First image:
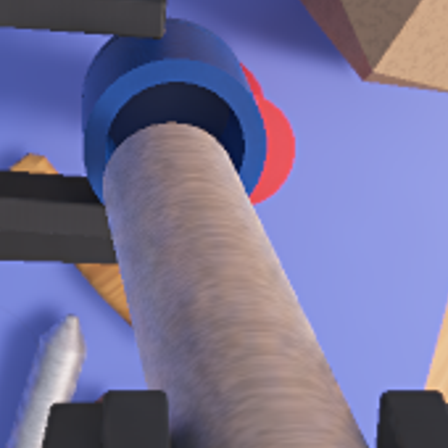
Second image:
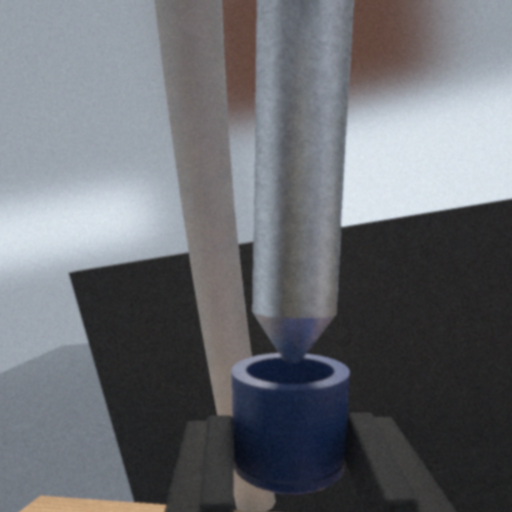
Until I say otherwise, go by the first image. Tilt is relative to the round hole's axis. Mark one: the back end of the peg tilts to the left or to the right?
right
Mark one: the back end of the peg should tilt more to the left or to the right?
left
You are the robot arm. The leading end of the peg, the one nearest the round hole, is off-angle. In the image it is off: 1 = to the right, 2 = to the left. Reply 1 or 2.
2
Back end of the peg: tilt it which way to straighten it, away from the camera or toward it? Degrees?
Toward the camera, 2°
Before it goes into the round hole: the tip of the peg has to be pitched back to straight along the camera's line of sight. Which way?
Away from the lens
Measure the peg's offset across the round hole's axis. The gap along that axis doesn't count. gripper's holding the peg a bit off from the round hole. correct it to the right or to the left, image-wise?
to the right
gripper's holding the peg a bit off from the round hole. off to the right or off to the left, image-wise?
to the left
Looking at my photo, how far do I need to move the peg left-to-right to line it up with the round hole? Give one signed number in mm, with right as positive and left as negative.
+3 mm
